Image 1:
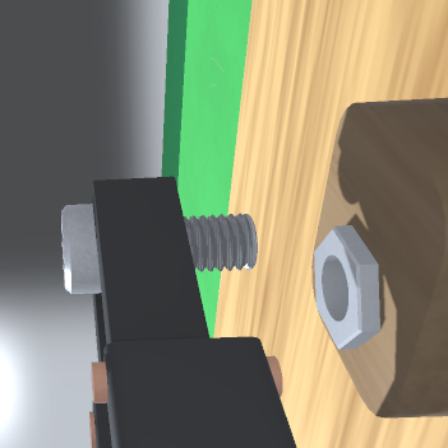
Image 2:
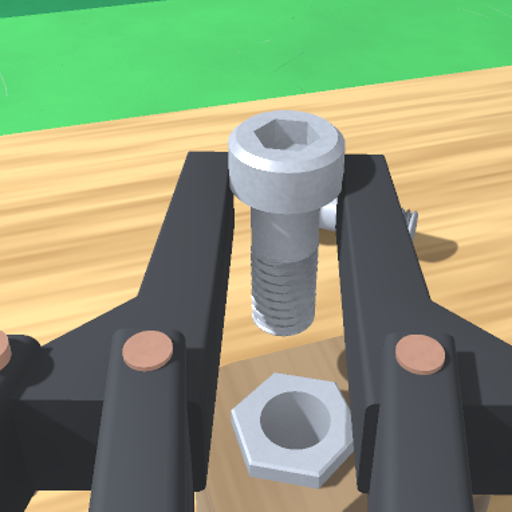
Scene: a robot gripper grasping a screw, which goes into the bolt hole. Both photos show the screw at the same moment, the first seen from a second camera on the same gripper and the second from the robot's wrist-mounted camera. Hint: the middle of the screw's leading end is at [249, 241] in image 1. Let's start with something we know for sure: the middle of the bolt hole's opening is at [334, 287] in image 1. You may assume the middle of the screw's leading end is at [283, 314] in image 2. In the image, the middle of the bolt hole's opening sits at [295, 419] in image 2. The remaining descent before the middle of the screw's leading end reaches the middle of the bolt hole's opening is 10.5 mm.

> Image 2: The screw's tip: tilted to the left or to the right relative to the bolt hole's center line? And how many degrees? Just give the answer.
0 deg

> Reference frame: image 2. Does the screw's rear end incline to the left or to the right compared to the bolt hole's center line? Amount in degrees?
0 deg

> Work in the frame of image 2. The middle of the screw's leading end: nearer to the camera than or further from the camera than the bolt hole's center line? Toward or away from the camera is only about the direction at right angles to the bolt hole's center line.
Further

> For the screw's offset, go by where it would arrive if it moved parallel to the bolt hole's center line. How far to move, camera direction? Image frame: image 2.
11 mm toward the camera.

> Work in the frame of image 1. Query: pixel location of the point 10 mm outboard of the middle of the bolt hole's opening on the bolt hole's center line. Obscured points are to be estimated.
[270, 290]

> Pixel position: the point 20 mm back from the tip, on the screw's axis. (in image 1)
[132, 246]

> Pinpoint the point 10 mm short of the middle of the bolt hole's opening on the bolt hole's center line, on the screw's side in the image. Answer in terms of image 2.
[297, 372]

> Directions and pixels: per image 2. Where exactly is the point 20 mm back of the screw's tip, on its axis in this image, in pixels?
[285, 208]

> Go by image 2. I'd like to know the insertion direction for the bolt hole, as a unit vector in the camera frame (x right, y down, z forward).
[-0.02, 0.85, 0.53]

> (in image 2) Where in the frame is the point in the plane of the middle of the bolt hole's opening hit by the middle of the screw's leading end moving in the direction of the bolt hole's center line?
[282, 363]

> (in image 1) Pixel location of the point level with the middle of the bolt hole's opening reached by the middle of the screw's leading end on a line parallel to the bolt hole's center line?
[312, 238]

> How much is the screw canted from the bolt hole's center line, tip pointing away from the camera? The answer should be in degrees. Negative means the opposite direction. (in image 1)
0

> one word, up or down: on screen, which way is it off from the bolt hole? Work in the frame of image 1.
up

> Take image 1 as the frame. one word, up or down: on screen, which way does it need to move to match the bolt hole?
down
